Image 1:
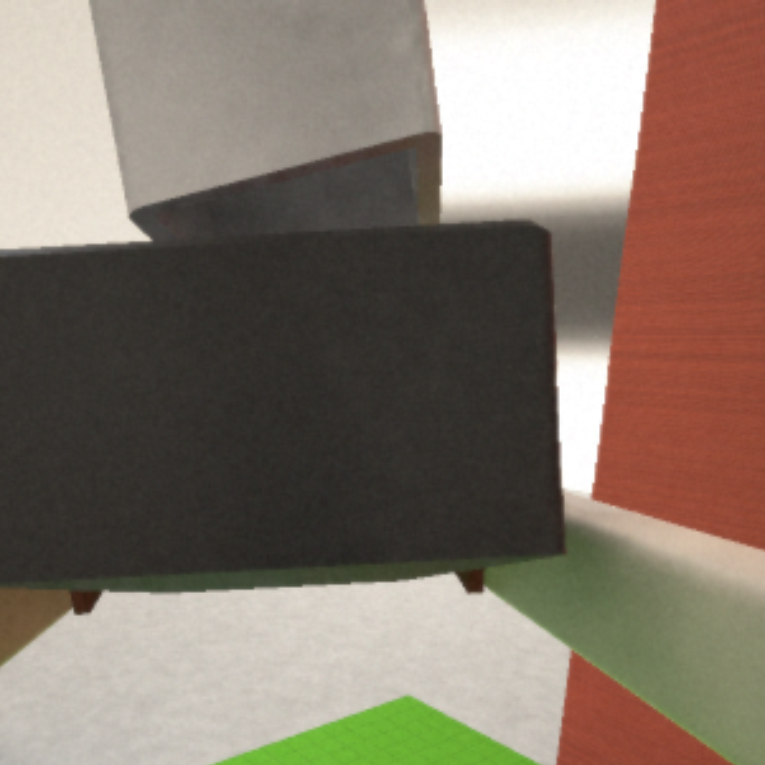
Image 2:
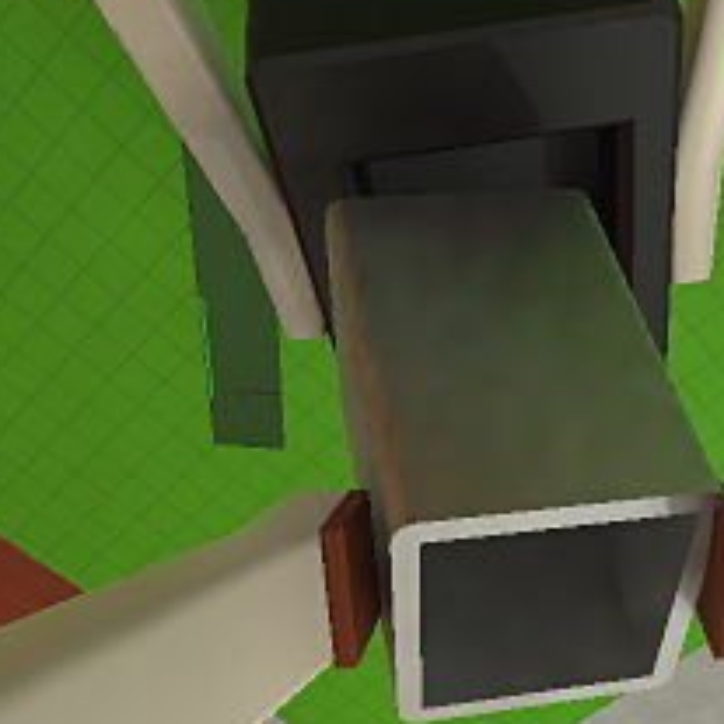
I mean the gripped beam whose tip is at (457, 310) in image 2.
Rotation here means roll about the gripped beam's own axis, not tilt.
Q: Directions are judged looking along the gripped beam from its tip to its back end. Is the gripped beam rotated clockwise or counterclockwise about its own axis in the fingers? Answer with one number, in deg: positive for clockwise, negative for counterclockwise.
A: -7

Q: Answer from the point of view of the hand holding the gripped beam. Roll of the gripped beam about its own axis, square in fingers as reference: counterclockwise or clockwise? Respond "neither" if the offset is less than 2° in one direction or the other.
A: clockwise

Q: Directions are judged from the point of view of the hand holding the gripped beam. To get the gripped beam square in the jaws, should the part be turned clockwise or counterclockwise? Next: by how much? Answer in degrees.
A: counterclockwise, 7°

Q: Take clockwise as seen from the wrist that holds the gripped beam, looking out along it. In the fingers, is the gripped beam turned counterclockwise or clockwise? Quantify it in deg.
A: clockwise, 7°
